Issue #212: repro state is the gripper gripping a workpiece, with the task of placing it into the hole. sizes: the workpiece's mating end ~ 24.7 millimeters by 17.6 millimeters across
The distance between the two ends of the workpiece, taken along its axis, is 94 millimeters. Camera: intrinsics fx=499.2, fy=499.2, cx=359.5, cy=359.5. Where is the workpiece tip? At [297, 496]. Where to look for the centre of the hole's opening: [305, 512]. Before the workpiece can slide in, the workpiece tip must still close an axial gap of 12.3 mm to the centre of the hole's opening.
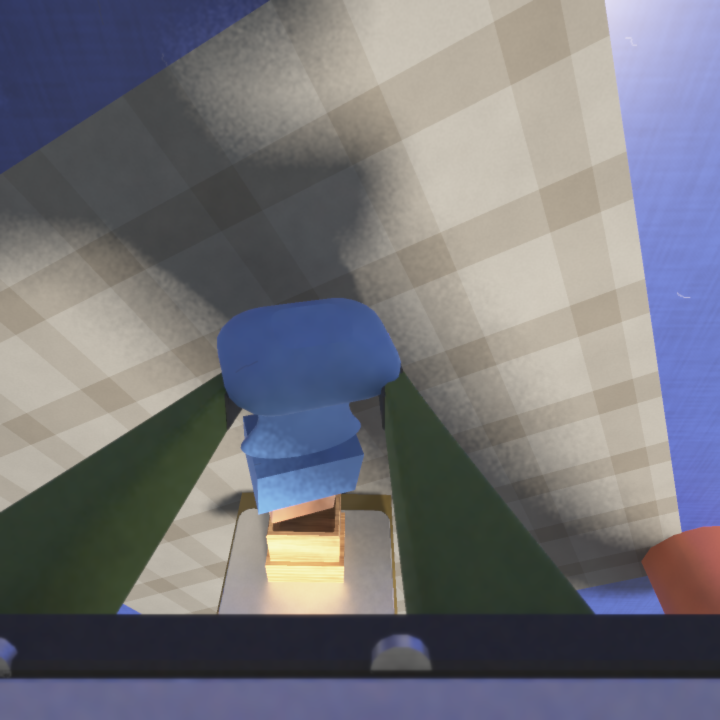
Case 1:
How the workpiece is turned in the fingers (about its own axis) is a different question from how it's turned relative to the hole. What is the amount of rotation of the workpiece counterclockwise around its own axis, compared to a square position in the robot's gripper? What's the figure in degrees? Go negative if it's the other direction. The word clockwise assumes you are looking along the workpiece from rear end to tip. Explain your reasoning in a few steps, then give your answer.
Across its tip, its midline runs from [268, 503] to [326, 489]
Square in the fingers, that would run from [267, 494] to [327, 498]
So it's rolled about 19° counterclockwise
So: 19
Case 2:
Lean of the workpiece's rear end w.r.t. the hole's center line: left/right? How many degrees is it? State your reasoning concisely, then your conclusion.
Tip at [297, 496]
50 mm back along its center line: [303, 423]
If it were straight, that would be at [289, 408]
The difference has a component of 12.5 px right
At about 3.07 px/mm, that's 12.5 / 3.07 = 4.1 mm
Its rear end leans asin(4.1 / 50) = 5° that way, so its tip points left
So: Right, 5 degrees
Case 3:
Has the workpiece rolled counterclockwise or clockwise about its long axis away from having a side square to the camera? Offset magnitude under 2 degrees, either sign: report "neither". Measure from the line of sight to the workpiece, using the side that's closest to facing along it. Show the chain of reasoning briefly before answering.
Across its tip, its midline runs from [268, 503] to [326, 489]
Square to the camera, that would run from [267, 494] to [327, 497]
So it's rolled about 19° counterclockwise
So: Counterclockwise
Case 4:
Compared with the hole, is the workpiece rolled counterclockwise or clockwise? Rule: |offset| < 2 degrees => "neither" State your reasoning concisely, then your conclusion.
Across its tip, its midline runs from [268, 503] to [326, 489]
Matched to the hole, that would run from [268, 494] to [327, 498]
So it's rolled about 20° counterclockwise
So: Counterclockwise
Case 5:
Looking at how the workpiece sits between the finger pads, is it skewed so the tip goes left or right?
Left
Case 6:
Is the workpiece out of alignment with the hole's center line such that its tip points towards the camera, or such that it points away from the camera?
Away
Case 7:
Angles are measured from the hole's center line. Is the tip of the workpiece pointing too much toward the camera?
No
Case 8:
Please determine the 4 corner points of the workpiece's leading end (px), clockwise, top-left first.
[263, 484], [320, 471], [332, 507], [273, 523]
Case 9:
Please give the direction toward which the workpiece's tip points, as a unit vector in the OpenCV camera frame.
[-0.13, 0.67, 0.73]
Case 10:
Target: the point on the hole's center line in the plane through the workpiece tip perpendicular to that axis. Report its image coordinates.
[303, 494]
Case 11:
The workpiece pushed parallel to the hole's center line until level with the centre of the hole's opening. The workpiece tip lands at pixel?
[299, 513]
